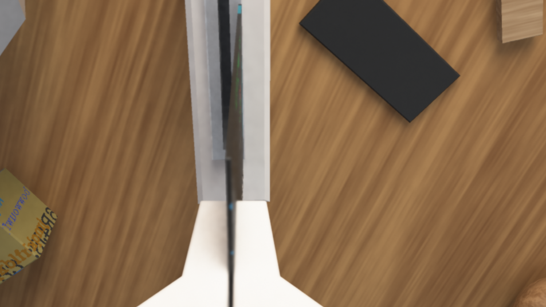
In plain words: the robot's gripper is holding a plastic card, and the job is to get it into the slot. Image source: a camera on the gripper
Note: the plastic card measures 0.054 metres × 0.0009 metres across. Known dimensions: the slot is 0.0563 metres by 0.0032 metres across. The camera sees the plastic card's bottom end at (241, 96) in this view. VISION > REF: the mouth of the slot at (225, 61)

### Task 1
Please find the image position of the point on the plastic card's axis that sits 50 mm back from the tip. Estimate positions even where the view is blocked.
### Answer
(236, 186)
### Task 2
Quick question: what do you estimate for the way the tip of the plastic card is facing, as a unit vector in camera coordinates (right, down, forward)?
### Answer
[0.00, -0.49, 0.87]
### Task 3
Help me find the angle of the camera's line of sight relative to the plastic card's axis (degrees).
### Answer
23°
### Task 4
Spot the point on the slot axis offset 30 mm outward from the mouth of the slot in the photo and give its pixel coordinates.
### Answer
(226, 101)
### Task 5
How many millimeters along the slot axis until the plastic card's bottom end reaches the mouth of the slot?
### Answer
1.2 mm
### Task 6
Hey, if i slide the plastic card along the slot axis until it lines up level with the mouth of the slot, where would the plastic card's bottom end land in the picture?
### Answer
(240, 95)
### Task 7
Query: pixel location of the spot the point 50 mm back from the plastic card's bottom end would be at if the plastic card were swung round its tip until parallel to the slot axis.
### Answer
(247, 182)
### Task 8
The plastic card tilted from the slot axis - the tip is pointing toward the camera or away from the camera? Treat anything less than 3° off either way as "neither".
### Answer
neither
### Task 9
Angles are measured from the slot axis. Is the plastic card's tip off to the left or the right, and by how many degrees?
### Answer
The right, 3°
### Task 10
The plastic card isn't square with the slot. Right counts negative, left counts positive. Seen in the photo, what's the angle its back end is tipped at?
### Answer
3°
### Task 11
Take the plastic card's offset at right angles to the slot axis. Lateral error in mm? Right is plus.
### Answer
4.0 mm
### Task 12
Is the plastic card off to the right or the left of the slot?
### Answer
It's off to the right.
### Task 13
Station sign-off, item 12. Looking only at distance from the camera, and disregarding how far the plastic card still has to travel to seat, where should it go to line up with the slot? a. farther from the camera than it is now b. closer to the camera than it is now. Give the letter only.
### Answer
b
